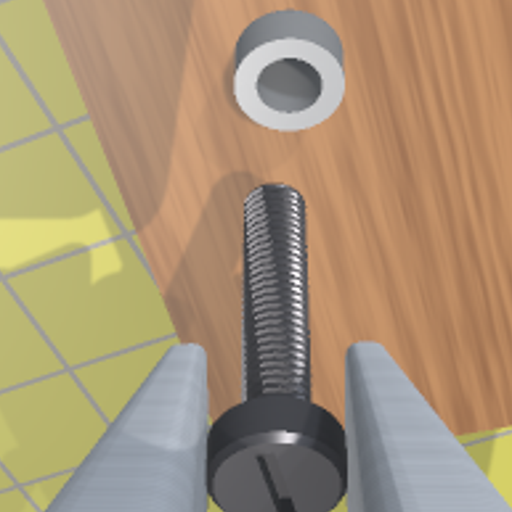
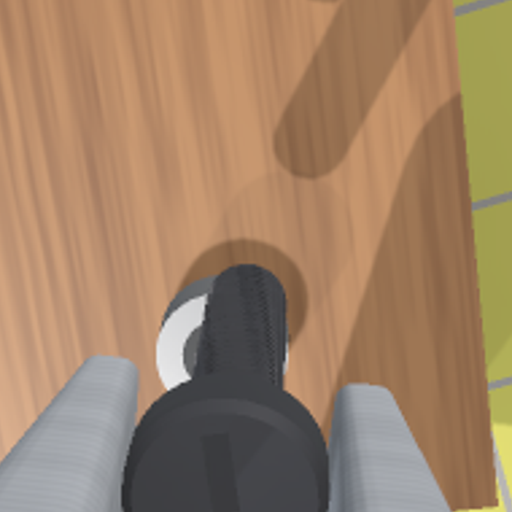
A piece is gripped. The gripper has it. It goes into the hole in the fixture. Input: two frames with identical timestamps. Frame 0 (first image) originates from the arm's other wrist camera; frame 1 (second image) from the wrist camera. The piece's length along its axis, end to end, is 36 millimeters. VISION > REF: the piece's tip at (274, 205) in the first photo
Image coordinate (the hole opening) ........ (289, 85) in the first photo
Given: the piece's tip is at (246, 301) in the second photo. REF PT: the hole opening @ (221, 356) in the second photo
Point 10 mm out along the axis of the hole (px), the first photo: (290, 149)
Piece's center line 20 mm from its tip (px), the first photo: (275, 351)
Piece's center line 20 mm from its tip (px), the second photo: (235, 398)
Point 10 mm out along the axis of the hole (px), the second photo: (215, 401)
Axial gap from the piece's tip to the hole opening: 8.7 mm
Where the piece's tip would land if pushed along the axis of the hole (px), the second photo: (250, 267)
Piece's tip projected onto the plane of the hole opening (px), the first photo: (274, 150)
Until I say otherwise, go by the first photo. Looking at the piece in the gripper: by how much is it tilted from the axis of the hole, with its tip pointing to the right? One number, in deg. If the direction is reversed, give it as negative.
0.0
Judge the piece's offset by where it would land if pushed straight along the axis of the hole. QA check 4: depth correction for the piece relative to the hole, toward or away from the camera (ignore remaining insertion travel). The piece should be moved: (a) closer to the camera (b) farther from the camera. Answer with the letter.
a
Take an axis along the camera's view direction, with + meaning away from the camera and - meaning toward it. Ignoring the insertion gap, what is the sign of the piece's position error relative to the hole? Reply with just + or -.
+
